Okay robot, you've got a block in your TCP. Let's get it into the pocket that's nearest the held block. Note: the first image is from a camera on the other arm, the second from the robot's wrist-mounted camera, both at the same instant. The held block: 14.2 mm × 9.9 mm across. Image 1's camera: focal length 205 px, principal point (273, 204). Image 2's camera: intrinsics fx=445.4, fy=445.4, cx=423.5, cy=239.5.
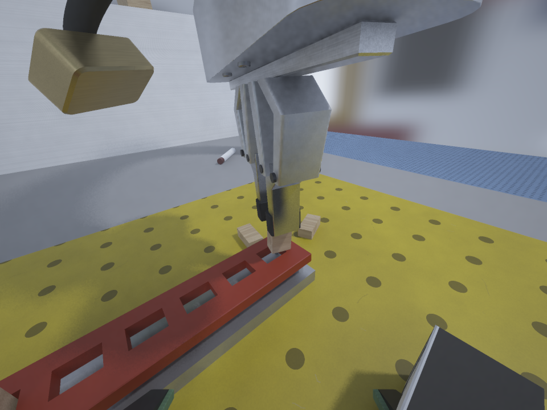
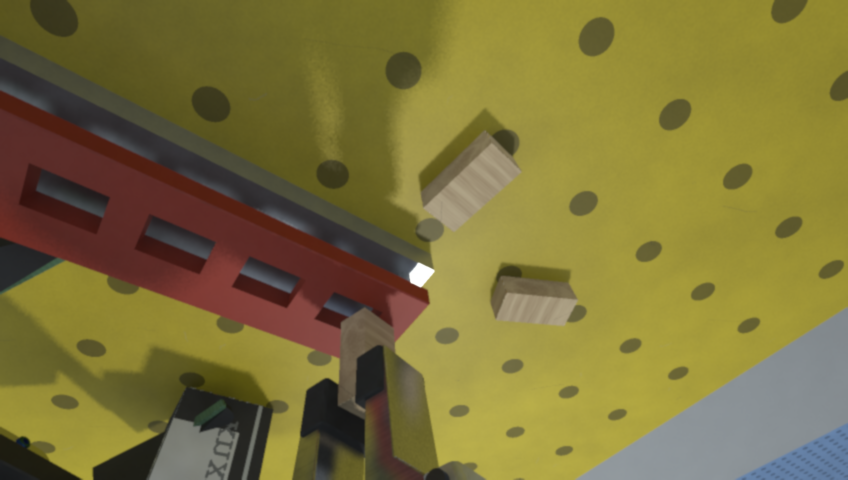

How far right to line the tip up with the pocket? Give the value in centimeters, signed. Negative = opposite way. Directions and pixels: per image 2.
-0.6

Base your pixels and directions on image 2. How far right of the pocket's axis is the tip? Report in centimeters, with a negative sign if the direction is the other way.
0.6

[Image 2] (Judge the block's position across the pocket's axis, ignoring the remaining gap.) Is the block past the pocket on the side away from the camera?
Yes

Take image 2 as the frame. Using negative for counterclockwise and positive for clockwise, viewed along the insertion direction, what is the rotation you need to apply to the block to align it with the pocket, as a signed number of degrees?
-17°

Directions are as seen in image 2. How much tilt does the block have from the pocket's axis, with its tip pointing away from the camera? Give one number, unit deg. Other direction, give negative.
-4
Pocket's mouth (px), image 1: (271, 252)
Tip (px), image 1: (278, 247)
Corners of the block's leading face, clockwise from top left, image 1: (267, 245), (284, 241), (290, 249), (272, 254)
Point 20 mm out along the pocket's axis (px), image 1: (269, 229)
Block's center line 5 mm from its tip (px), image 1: (279, 241)
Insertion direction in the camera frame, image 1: [0.06, 0.88, 0.47]
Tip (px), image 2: (367, 325)
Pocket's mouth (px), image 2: (348, 315)
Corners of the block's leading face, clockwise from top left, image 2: (341, 321), (364, 306), (393, 328), (370, 341)
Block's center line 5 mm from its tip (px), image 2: (368, 337)
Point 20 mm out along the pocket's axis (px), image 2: (345, 365)
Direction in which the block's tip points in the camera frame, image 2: [-0.11, -0.63, 0.77]
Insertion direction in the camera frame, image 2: [-0.10, -0.57, 0.81]
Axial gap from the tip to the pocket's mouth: 0.1 cm
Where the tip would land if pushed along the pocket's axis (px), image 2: (367, 323)
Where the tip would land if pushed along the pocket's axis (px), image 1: (278, 248)

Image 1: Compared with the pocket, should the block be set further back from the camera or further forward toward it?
Further forward

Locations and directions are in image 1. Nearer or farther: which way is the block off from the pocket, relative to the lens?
Farther
